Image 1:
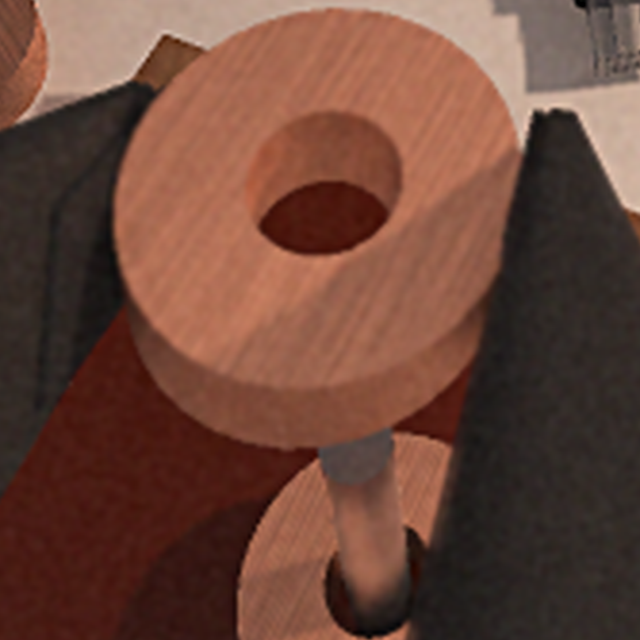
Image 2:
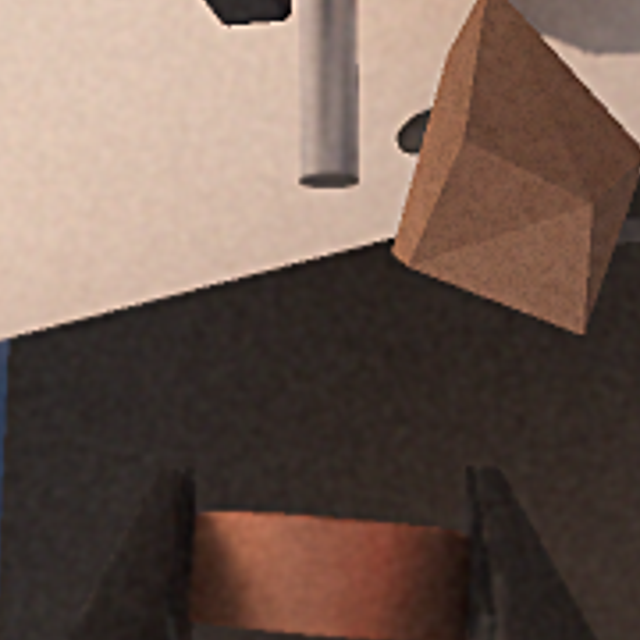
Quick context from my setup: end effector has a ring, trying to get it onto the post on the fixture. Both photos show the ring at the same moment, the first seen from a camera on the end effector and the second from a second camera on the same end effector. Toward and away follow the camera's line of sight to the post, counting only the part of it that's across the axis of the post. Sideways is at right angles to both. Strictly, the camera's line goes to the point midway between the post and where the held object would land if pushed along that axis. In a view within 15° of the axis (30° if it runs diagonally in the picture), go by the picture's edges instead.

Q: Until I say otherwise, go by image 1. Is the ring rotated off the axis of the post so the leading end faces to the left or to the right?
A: left
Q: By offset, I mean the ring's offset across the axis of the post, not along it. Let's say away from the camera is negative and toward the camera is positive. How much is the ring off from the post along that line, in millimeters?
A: -0.7 mm
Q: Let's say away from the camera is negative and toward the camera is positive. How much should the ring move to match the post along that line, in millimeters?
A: +0.7 mm
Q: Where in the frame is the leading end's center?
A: (323,249)
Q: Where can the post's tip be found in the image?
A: (356,445)
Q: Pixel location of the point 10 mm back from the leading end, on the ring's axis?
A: (325,189)
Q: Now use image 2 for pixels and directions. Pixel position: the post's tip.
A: (329,181)
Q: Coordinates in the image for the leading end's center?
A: (334,524)
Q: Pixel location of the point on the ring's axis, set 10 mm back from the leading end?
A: (327,620)
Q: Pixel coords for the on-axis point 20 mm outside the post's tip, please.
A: (330,354)
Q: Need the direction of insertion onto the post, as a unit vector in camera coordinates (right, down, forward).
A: [-0.01, -0.97, 0.25]
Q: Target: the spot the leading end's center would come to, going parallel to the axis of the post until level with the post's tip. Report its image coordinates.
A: (331,182)
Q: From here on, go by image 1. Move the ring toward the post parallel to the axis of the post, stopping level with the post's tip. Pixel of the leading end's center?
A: (354,437)
